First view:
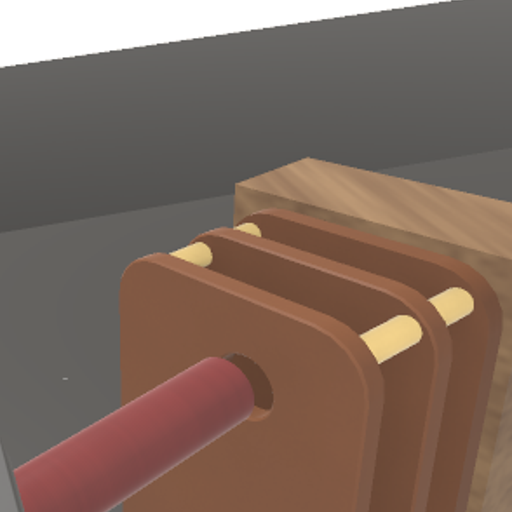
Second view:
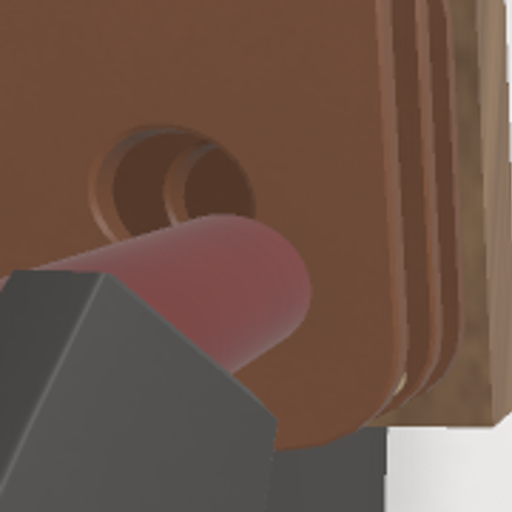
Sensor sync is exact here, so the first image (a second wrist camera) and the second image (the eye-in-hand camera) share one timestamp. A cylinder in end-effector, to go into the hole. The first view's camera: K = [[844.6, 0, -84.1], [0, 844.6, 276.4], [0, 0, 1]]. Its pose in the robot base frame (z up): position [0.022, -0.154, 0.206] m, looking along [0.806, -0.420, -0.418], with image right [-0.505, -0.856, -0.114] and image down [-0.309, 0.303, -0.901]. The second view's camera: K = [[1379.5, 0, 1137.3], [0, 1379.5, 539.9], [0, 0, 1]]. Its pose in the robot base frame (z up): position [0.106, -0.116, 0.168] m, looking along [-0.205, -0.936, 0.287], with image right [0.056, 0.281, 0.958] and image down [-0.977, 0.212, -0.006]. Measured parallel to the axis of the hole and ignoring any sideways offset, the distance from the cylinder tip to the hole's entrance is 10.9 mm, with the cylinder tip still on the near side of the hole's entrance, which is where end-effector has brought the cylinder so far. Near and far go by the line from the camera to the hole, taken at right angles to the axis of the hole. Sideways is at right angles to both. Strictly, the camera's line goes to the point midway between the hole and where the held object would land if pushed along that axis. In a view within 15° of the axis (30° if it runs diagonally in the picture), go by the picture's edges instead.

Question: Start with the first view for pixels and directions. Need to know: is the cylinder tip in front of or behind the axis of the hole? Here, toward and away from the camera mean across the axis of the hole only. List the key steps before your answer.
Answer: The first view: tip at (229, 385), hole at (242, 386)
The second view: tip at (240, 280), hole at (172, 198)
Let g be the gap along the axis, d the offset away from the first view's camera, and s the offset downward in the first view
s ≈ -1.1 mm
In the first view it looks 1.7 mm out along the axis: 0.75 g + 0.66 d = 1.7
In the second view it looks 6.3 mm across the axis (down is positive): -0.71 d + 0.71 s = 6.3
Solving: g = 11.0 mm, d = -10.0 mm
Final answer: in front

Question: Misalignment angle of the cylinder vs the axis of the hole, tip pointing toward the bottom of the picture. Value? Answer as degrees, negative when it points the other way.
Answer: -3

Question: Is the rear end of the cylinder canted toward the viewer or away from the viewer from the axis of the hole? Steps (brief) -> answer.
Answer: If it were straight, the cylinder would be seen about 50° from end-on
It's seen about 45° from end-on
Its rear end leans 50 - 45 = 5° toward the viewer, so its tip points away from the viewer
Final answer: toward

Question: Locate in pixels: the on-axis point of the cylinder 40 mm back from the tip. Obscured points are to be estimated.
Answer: (44, 500)

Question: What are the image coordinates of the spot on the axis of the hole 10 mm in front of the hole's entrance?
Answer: (201, 408)

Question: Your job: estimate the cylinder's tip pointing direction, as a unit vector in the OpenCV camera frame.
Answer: [0.80, -0.32, 0.51]

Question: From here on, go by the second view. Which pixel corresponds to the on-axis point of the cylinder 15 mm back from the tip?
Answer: (178, 309)

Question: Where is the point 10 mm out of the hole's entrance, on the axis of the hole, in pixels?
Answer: (126, 196)

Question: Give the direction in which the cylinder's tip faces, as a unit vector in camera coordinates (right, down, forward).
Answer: [-0.29, -0.31, 0.90]

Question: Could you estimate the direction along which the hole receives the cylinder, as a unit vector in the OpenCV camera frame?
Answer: [-0.28, -0.21, 0.94]

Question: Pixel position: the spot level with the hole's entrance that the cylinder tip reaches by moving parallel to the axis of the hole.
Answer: (280, 276)

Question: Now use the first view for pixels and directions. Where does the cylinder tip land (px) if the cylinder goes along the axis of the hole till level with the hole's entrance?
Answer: (276, 361)
